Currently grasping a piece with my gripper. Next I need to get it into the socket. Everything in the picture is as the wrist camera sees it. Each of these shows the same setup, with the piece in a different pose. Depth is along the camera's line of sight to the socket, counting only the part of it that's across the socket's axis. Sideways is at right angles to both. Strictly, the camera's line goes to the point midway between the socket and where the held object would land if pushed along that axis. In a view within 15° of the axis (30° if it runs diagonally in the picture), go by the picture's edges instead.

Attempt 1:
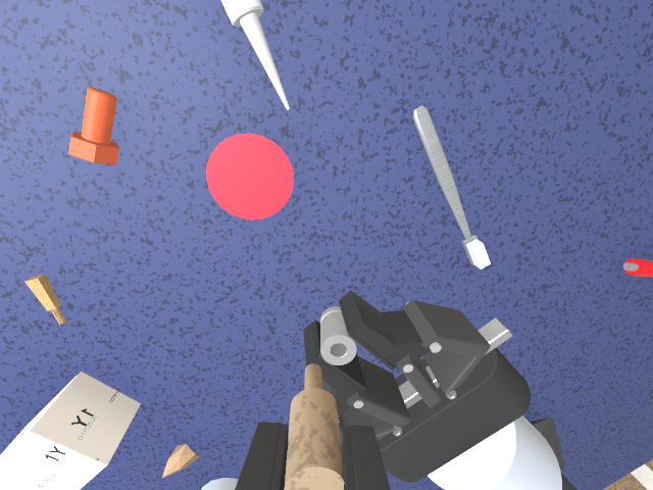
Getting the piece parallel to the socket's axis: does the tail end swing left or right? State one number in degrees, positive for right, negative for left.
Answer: -2
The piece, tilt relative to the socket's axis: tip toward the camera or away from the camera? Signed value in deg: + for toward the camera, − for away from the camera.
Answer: 0

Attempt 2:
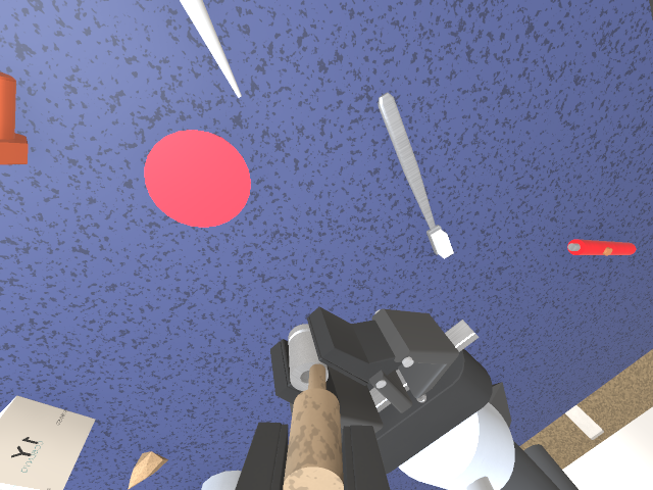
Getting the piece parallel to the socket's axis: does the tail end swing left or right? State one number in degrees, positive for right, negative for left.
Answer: 8
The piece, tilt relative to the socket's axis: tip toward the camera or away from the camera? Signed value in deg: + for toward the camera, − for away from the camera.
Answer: -6

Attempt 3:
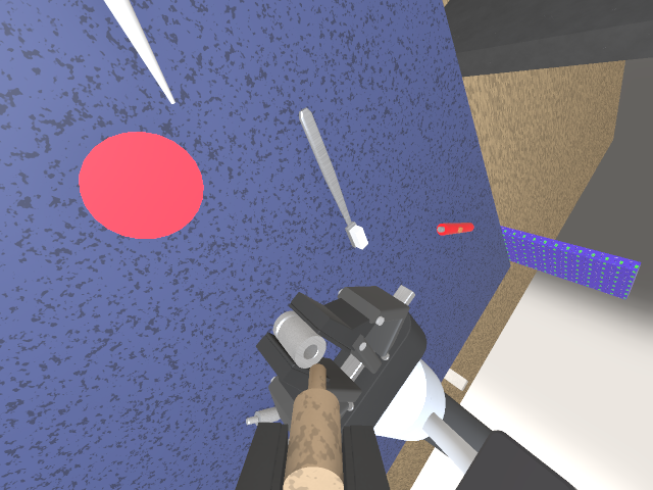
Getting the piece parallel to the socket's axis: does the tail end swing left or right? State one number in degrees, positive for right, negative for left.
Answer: 27
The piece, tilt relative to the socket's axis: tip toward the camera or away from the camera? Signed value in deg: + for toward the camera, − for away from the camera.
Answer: -19

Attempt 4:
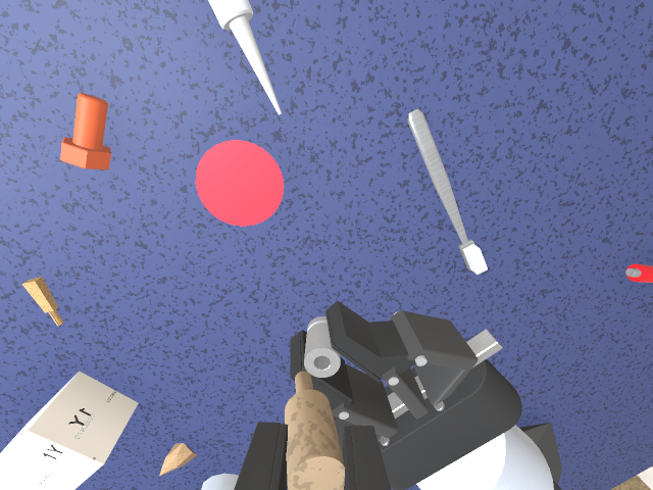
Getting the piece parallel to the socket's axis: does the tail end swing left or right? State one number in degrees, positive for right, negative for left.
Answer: -9
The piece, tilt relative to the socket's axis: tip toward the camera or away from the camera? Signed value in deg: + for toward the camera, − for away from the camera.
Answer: -8

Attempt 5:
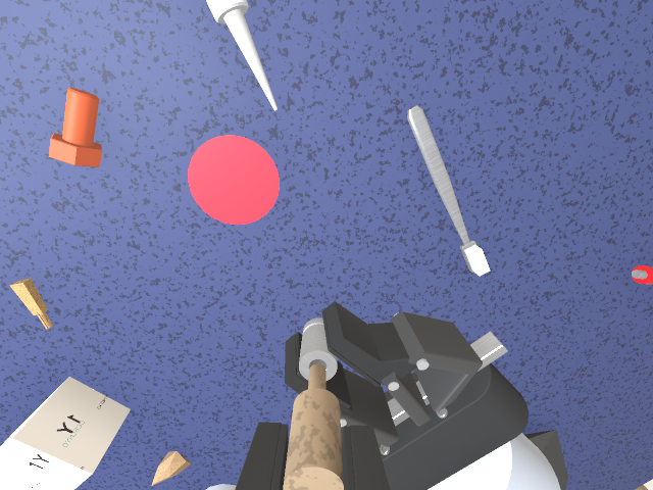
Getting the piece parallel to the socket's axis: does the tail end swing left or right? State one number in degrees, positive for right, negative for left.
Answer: 0
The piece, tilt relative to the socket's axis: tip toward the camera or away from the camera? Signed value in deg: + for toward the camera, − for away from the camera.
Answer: 0

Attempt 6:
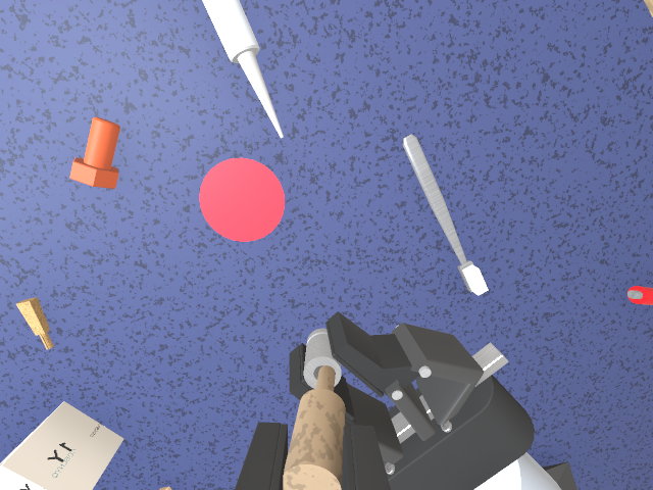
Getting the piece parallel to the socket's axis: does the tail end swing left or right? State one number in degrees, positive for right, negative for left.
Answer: 6
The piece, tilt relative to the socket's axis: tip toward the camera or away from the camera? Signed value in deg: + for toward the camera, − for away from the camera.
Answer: 5

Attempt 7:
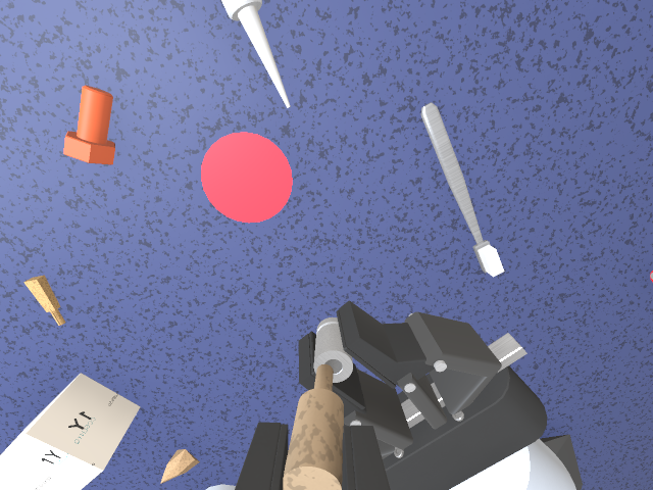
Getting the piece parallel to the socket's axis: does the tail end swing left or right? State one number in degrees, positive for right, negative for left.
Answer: 4
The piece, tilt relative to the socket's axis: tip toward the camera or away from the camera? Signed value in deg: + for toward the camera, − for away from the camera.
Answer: 0

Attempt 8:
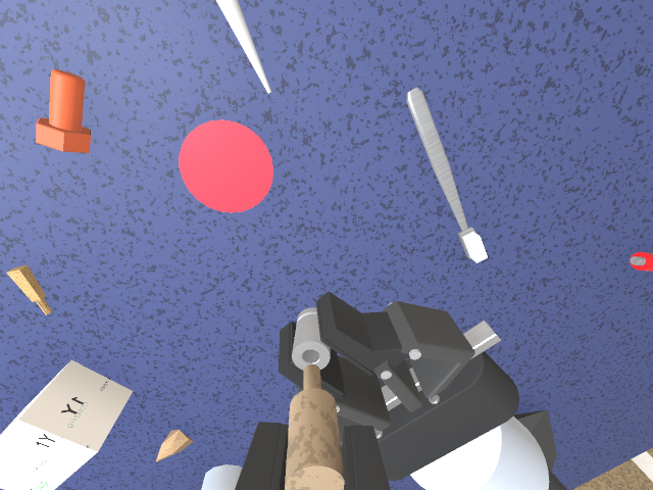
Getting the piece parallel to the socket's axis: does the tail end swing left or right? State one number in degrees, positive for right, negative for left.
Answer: -4
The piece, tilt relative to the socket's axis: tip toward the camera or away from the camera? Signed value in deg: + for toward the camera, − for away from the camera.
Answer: -4
